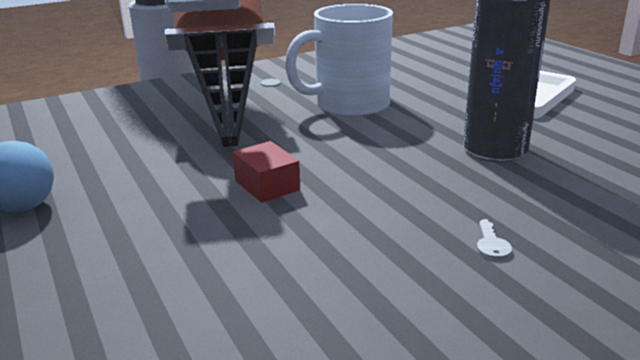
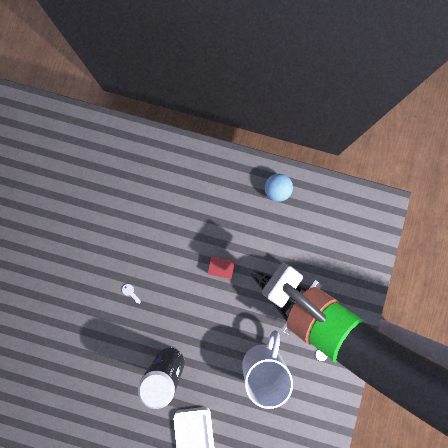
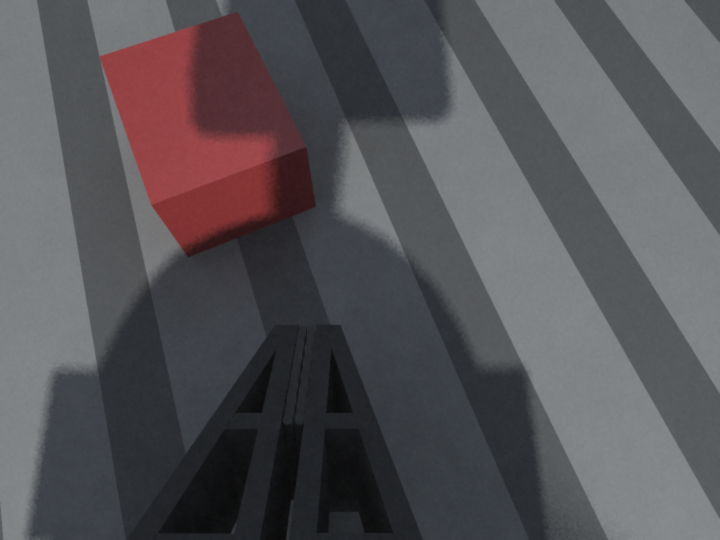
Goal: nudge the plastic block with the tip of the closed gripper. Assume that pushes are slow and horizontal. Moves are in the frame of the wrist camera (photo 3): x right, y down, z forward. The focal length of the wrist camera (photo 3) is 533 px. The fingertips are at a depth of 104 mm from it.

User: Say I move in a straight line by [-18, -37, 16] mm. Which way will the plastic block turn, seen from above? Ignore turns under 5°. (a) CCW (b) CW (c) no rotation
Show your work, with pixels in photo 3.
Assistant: The push goes from [310, 361] to [234, 185].
In photo 3, it goes mostly up.
The center of mass is at [212, 135]. Projected to the push's height, it's at [210, 129].
The push's line passes through the center of mass.
Pushing up, through the center of mass, slides it with almost no turn.
Answer: c

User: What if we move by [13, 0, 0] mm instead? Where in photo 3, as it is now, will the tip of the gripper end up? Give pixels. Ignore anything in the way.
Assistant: [378, 361]

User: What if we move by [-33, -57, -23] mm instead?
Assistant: [81, 10]
